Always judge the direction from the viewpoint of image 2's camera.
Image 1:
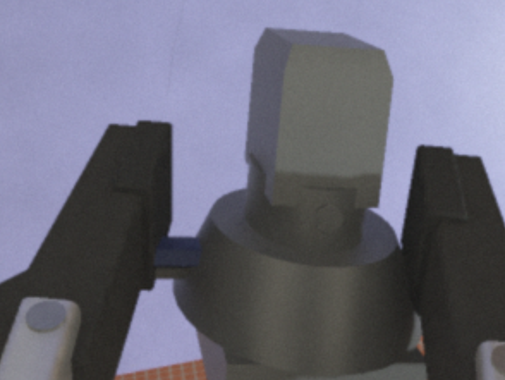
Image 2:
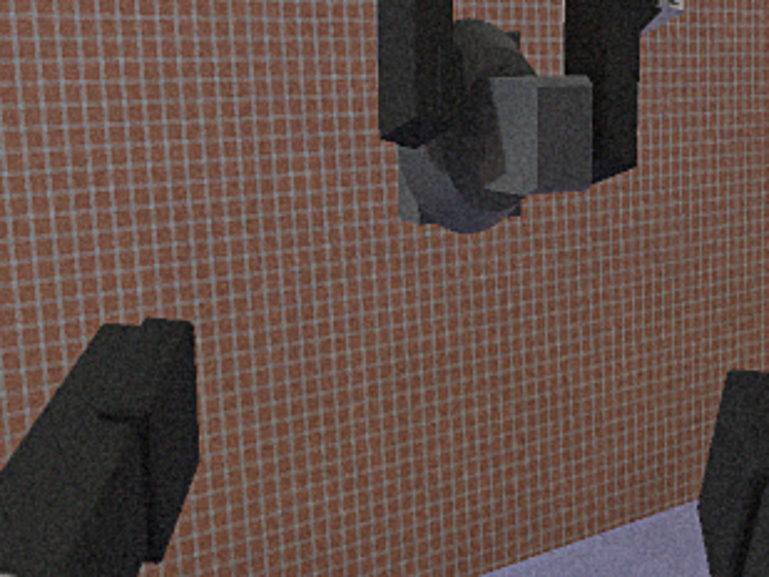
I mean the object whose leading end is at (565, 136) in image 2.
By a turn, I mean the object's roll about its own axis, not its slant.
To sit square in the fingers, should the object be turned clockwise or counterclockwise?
Clockwise
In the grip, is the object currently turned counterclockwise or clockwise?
Counterclockwise
